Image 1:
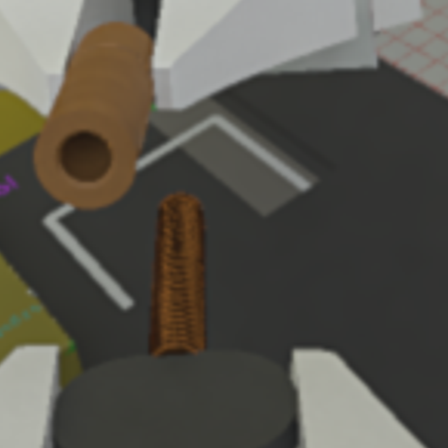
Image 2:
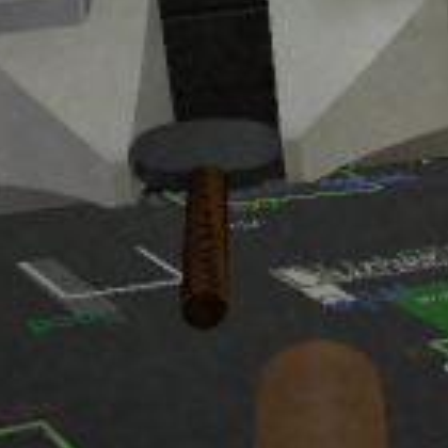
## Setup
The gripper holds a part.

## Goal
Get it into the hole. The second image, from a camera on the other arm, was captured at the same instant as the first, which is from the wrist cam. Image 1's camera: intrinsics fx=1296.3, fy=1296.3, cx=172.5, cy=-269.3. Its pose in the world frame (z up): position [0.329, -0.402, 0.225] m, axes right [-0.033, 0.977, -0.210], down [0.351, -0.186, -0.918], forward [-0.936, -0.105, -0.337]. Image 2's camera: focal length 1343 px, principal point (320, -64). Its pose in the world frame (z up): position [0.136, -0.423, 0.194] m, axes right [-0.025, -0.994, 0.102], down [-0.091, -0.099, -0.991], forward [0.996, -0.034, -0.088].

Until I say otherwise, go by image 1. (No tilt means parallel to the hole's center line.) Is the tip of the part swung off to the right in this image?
No.

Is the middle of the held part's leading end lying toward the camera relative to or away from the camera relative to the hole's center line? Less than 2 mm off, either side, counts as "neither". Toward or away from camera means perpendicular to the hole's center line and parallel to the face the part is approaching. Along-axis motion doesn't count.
Toward

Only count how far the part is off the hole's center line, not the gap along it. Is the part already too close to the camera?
Yes

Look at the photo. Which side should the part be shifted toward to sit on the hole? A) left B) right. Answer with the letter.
A

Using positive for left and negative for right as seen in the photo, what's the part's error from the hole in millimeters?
-9 mm

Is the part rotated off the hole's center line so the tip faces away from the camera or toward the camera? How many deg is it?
1° away
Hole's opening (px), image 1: (85, 159)
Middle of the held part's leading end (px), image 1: (180, 214)
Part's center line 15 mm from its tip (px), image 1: (178, 317)
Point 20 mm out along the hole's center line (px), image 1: (45, 278)
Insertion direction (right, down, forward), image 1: [0.08, -0.12, 0.99]
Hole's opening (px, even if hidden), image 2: (320, 393)
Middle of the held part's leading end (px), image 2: (204, 310)
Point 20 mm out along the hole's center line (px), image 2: (320, 247)
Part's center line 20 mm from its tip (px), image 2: (207, 187)
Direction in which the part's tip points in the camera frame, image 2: [0.06, 0.33, -0.94]
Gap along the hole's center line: 11 mm
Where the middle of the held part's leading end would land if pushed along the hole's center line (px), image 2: (192, 395)
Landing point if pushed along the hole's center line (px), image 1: (190, 156)

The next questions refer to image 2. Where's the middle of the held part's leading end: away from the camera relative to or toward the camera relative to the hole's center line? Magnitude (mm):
1 mm away

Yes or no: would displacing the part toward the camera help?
Yes
